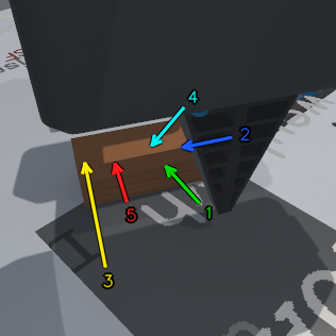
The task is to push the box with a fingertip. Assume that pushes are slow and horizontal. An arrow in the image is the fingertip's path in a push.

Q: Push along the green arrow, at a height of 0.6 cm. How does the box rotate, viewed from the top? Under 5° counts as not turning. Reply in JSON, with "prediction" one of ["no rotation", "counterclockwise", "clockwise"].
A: {"prediction": "counterclockwise"}
